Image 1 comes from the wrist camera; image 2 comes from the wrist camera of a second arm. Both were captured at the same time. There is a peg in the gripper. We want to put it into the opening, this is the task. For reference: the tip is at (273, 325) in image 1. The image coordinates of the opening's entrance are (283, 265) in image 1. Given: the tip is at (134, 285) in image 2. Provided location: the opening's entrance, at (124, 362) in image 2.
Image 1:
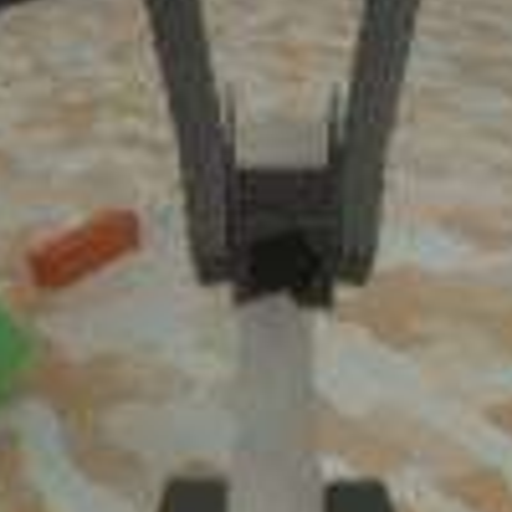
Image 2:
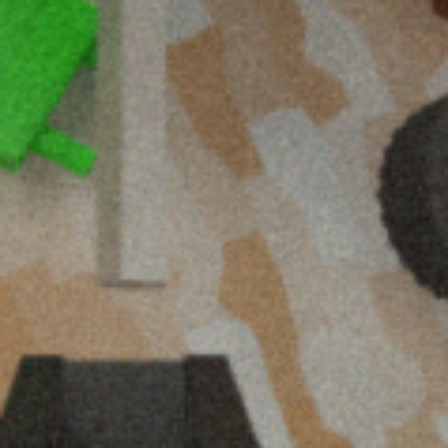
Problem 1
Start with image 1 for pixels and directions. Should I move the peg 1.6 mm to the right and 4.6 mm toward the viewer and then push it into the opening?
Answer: Yes. It's already straight, so go ahead.
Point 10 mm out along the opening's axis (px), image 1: (283, 292)
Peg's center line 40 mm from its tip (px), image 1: (273, 473)
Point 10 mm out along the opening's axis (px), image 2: (124, 292)
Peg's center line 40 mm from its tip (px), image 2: (134, 38)
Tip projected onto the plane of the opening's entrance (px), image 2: (134, 363)
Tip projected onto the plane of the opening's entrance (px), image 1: (273, 292)
